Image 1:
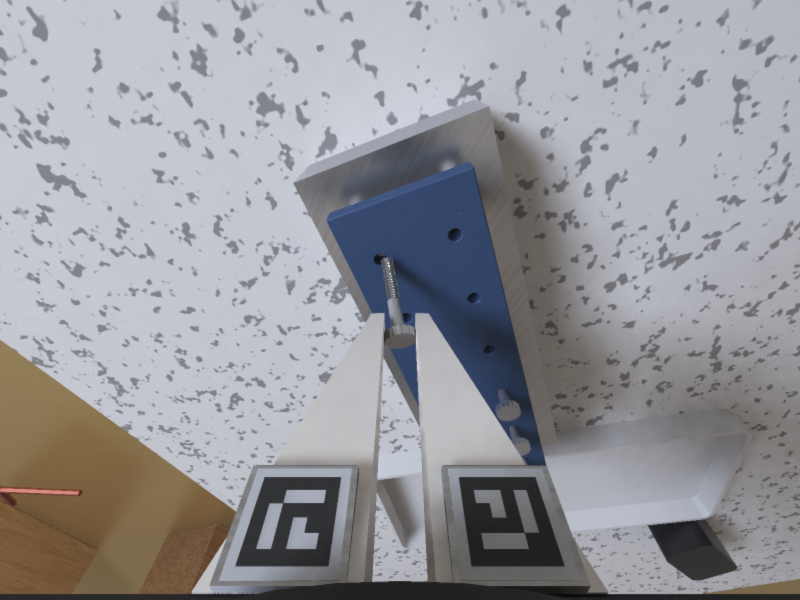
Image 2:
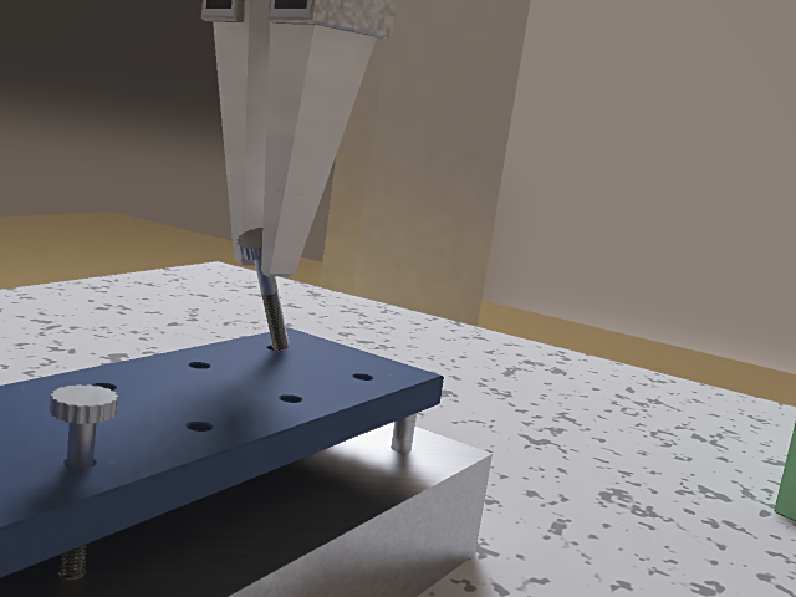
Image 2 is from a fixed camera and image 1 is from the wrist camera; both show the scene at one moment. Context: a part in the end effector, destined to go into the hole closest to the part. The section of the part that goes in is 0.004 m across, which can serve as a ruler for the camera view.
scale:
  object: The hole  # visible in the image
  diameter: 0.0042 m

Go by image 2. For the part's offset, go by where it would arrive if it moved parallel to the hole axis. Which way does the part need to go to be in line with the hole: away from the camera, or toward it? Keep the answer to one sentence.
It needs to go away from the camera.
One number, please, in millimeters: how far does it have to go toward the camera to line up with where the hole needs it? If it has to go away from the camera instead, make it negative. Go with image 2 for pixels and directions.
-2 mm
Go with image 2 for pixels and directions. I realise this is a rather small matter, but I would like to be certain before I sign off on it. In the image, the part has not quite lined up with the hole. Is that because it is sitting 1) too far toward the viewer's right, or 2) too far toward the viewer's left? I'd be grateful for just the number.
1
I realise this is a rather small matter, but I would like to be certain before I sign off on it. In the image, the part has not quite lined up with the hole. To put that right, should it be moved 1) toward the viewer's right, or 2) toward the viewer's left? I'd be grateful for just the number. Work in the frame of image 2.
2
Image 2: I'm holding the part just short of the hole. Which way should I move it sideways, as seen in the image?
Left.
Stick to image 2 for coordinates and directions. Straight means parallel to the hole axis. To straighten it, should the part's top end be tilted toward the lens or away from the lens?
Away from the lens, 21 degrees.
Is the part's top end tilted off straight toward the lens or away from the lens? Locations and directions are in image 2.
Toward the lens, 21 degrees.
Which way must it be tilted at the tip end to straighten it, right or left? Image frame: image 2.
left
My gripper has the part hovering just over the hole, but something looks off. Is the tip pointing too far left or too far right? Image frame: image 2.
Too far right.
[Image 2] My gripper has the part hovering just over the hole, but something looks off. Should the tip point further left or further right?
Further left.
